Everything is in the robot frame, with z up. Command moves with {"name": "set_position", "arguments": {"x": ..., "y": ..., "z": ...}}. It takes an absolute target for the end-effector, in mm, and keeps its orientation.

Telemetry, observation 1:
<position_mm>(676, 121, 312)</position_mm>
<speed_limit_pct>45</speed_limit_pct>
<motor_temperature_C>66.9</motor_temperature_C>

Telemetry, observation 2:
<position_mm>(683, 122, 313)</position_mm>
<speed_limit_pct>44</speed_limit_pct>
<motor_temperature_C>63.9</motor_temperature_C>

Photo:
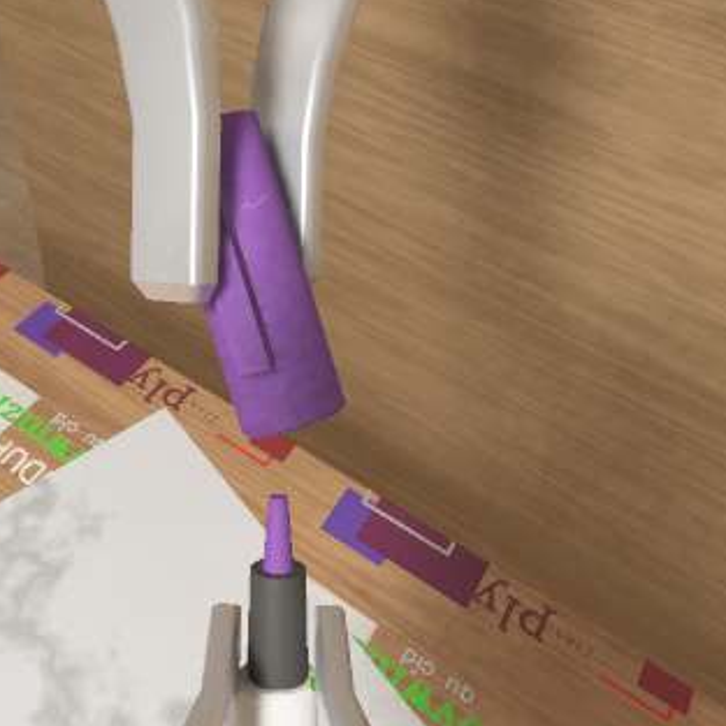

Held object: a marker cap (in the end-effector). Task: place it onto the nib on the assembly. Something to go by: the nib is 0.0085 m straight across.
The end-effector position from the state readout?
(683, 122, 313)
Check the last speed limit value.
44%
